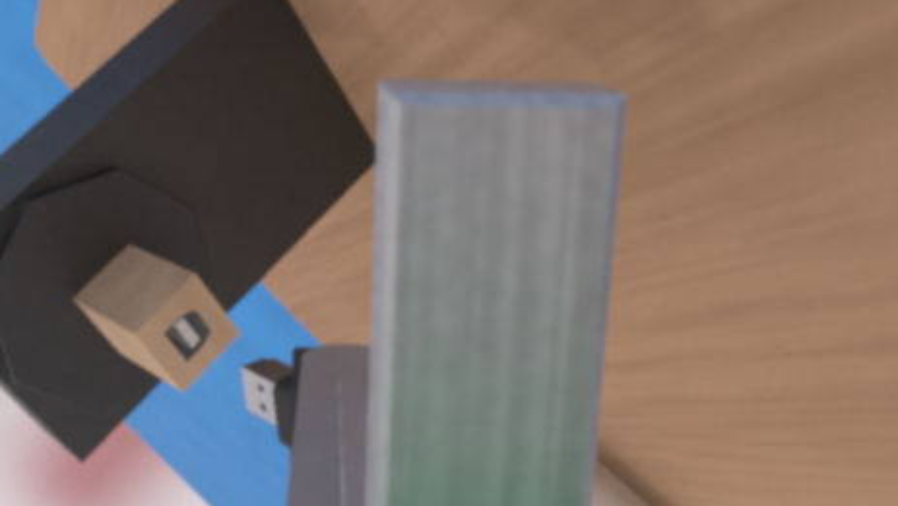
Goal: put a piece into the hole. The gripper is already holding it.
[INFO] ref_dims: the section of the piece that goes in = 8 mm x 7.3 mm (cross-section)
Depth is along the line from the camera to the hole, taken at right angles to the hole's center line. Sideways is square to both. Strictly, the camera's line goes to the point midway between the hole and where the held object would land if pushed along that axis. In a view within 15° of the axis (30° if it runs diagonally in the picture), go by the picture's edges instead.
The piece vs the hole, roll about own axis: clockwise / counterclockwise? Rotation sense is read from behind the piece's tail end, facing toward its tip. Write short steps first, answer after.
Across its tip, its midline runs from (258, 359) to (263, 400)
Matched to the hole, that would run from (249, 365) to (272, 394)
So it's rolled about 28° clockwise
Answer: Clockwise
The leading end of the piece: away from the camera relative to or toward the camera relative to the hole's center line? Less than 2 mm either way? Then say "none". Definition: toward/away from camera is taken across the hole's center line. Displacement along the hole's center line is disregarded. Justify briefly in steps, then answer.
Tip at (260, 380), hole at (189, 333)
Gap along the axis ≈ 27.9 mm
Pushed straight in, it lands at (182, 337)
Its miss has a component of 4.5 px toward the camera
Scale that way ≈ 4.34 px/mm
Offset = 4.5 / 4.34 = 1.0 mm
Answer: none
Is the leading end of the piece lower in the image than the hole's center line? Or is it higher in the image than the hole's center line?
Lower
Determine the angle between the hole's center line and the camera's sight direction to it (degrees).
34 degrees
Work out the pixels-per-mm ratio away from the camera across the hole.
4.3
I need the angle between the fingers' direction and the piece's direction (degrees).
36 degrees
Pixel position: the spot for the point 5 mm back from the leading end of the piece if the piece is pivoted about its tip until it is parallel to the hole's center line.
(276, 388)
